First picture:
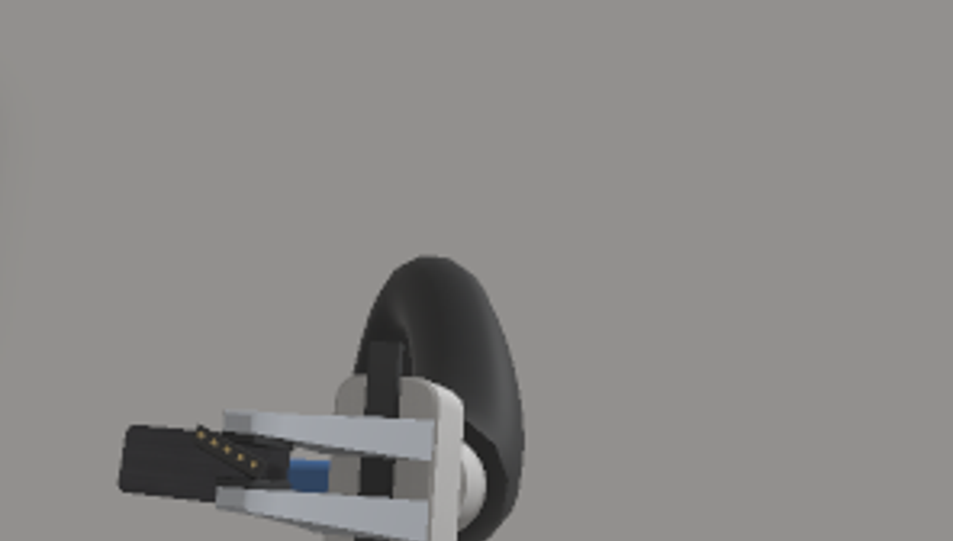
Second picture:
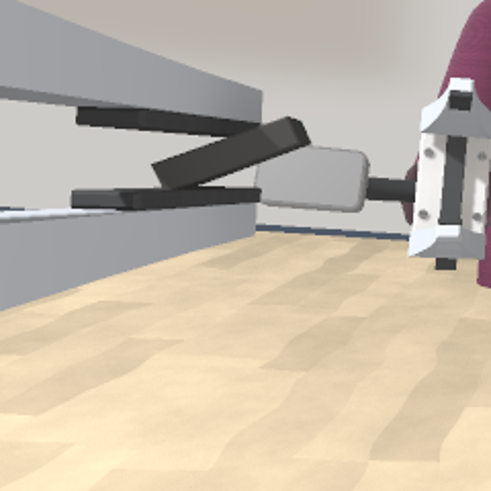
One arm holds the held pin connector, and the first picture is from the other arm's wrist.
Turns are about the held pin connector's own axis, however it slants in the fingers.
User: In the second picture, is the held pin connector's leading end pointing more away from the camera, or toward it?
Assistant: away
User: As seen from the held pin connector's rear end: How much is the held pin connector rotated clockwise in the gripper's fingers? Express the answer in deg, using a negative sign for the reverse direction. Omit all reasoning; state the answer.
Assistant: -25
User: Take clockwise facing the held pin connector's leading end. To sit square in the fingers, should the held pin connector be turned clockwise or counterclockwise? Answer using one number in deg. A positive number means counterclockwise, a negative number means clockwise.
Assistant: 25
